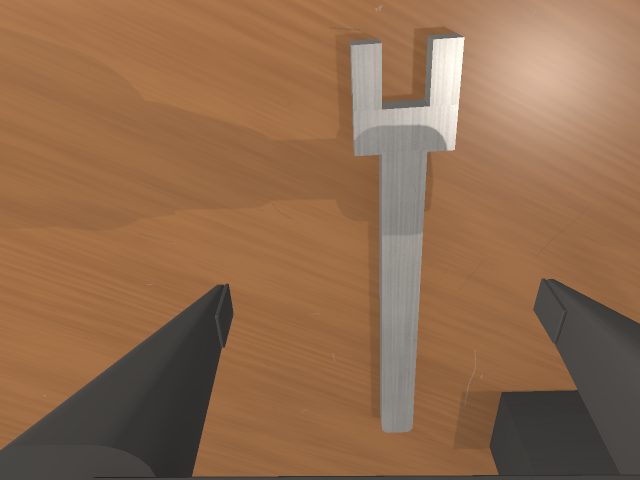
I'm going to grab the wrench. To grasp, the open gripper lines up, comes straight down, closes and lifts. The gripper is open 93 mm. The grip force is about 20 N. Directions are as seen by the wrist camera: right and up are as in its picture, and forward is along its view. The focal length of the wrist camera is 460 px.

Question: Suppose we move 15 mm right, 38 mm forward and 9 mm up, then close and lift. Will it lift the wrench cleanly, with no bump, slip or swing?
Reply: No
